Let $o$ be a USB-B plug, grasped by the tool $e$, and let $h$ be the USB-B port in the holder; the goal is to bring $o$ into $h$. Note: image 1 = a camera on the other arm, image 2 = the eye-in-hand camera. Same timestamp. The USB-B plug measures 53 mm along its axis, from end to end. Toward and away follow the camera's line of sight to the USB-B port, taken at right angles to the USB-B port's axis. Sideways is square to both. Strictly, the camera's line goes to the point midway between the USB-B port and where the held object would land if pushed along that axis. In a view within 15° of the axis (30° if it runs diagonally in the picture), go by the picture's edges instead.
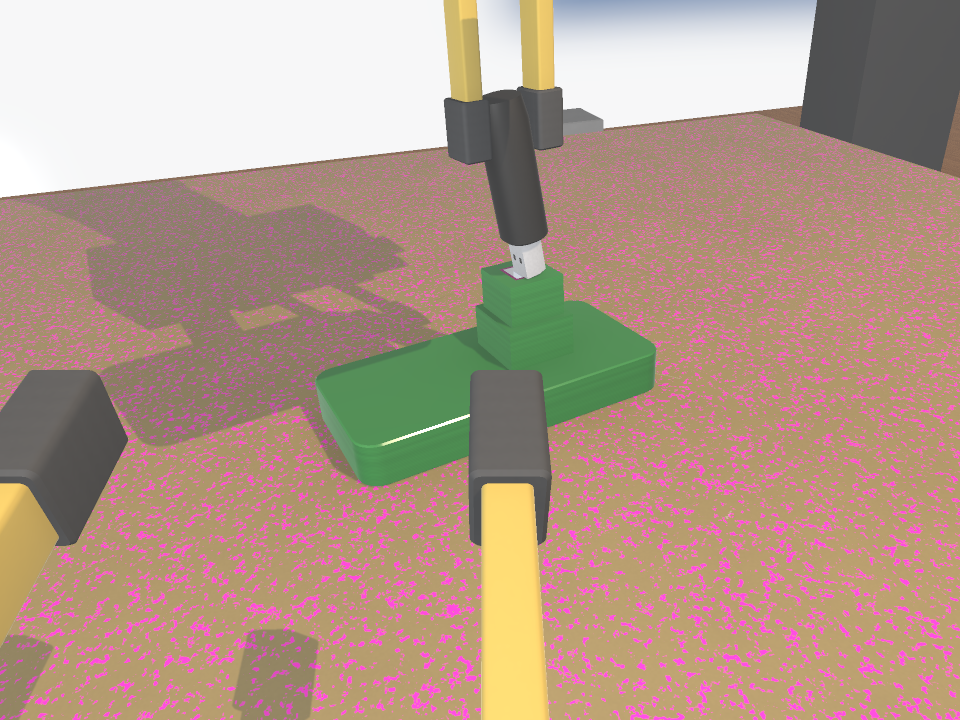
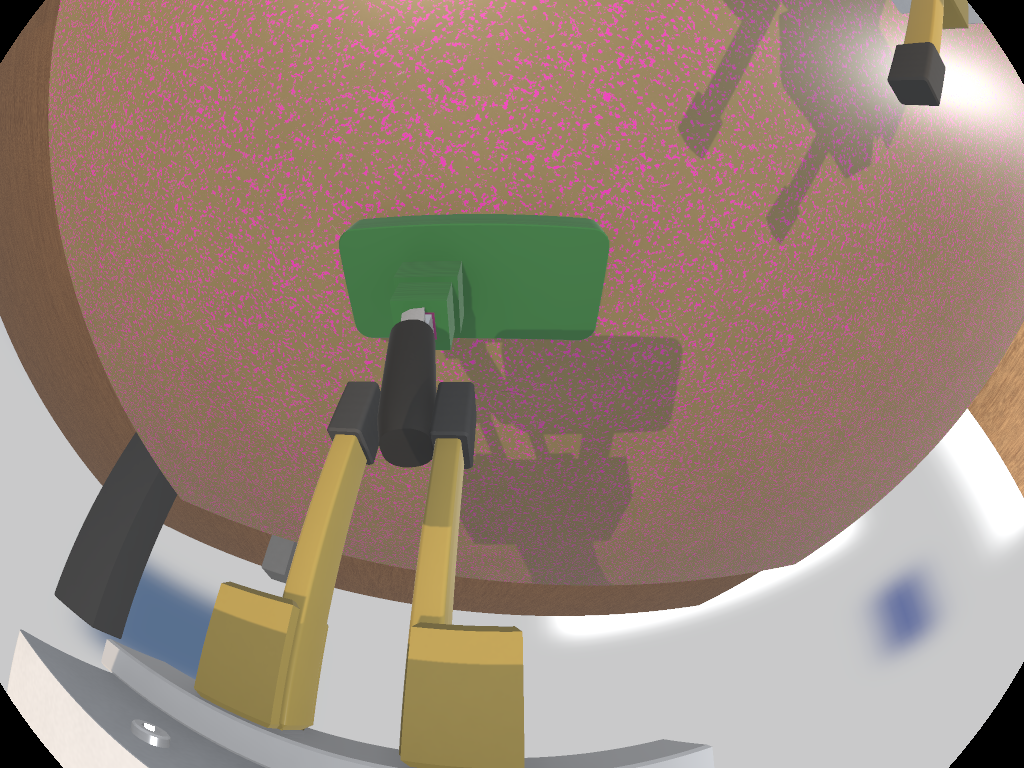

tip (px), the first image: (530, 271)
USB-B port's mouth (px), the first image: (521, 271)
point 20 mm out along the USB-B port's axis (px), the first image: (518, 208)
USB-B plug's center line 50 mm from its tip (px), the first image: (499, 106)
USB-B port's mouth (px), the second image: (420, 326)
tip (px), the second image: (414, 319)
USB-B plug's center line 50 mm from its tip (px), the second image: (407, 440)
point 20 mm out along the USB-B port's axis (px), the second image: (408, 364)
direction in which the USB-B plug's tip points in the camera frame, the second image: [-0.16, -0.63, 0.76]
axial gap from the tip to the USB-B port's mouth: 1 mm
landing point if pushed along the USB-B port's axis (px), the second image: (414, 318)
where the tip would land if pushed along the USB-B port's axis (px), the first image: (531, 273)
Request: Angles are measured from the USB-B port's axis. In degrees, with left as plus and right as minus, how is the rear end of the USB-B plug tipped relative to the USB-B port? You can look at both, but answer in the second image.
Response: -8°
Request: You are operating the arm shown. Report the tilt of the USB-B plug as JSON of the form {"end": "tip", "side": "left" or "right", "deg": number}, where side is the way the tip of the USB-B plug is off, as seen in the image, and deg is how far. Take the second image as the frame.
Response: {"end": "tip", "side": "left", "deg": 8}
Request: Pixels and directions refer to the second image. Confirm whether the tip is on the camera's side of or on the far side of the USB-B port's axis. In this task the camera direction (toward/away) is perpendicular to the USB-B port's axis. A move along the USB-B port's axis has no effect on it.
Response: camera's side
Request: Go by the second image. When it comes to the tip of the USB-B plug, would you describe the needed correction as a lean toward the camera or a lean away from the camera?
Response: Toward
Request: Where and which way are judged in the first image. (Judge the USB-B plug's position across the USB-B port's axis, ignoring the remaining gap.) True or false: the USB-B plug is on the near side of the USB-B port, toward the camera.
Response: True
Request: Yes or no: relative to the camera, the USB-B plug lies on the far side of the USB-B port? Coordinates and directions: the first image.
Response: No
